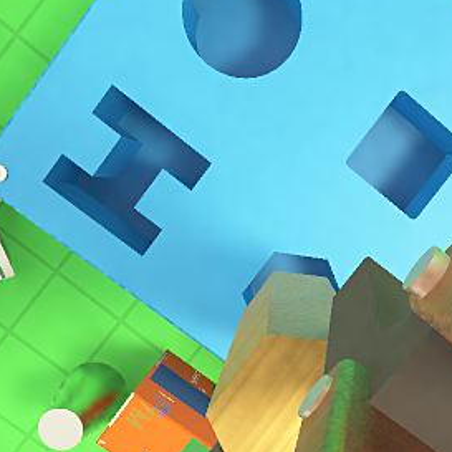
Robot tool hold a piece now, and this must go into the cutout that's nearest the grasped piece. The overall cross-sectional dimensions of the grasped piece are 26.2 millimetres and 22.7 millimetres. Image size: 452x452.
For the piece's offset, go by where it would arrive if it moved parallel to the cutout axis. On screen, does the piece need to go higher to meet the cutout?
Yes
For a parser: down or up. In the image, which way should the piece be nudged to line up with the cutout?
up
